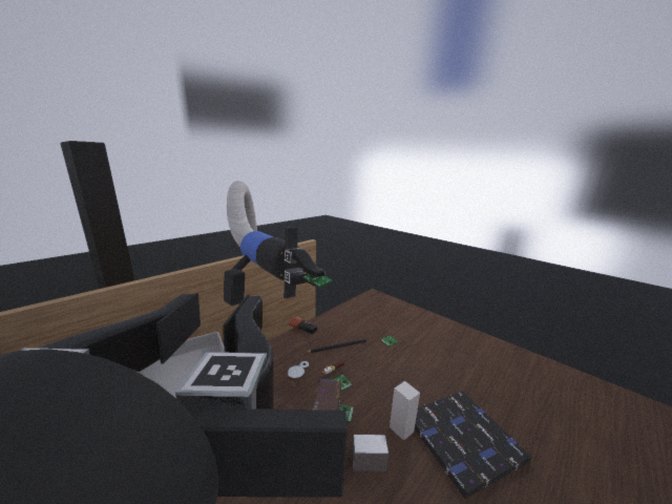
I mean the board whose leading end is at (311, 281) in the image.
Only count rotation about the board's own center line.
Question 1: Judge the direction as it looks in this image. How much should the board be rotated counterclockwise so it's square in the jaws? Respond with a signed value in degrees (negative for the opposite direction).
13

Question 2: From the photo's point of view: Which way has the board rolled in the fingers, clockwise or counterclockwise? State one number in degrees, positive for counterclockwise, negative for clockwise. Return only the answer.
-13

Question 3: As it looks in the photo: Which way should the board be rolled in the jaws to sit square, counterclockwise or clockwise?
counterclockwise

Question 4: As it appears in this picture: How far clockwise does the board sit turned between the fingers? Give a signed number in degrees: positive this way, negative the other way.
13
